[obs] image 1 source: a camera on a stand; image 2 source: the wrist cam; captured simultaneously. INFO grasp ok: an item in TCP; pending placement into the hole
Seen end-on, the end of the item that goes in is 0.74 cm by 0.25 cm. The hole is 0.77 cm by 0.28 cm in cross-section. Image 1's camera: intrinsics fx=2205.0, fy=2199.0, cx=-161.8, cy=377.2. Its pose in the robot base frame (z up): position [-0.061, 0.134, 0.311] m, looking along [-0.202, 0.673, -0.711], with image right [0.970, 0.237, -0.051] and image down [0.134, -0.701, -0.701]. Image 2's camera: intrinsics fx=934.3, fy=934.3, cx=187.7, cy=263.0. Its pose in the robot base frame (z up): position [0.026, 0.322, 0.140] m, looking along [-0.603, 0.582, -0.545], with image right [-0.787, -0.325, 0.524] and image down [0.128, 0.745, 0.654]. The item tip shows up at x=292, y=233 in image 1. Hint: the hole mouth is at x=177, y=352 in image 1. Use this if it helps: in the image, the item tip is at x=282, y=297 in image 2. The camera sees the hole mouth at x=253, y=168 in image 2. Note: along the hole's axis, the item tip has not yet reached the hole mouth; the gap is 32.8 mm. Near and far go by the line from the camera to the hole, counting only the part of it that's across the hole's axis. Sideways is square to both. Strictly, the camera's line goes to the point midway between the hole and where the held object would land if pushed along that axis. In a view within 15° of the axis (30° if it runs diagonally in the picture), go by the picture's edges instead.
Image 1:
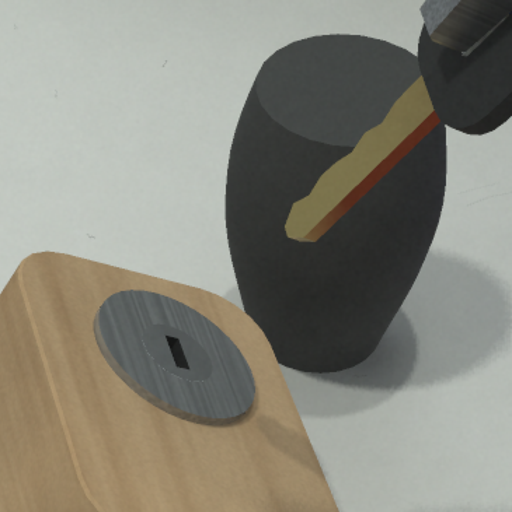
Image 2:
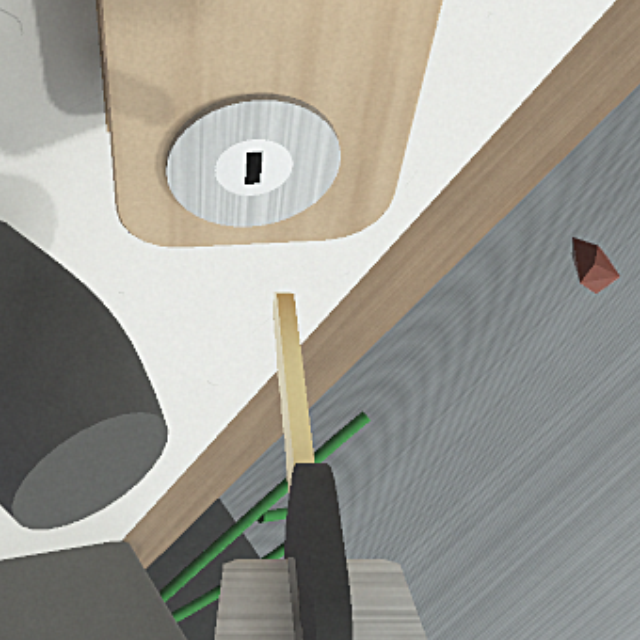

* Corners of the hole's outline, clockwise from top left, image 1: x=164, y=335, x=178, y=338, x=190, y=370, x=176, y=366
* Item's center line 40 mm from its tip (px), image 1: x=464, y=65
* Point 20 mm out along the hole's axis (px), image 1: x=239, y=267
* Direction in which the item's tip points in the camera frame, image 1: [-0.49, 0.57, 0.66]
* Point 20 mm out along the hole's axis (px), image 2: x=268, y=256
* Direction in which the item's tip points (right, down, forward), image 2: [0.00, -0.67, 0.74]
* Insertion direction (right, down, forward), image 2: [-0.07, -0.76, 0.64]
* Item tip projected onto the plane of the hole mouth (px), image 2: x=255, y=142
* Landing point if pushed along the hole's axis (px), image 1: x=186, y=376

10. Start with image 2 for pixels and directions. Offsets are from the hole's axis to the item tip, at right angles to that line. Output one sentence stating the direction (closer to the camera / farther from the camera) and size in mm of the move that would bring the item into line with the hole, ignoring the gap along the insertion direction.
Move it 5.7 mm farther from the camera.

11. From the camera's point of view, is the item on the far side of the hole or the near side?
The near side

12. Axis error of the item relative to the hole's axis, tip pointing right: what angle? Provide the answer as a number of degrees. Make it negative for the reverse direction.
3

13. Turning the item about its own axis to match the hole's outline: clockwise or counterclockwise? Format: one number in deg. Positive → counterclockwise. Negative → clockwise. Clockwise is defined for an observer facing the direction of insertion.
0

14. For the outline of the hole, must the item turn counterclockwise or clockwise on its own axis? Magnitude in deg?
0°

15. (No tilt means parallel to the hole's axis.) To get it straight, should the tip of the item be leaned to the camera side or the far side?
Lean it 8° to the camera side.

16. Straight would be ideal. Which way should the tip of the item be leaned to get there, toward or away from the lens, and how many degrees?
Toward the lens, 8°
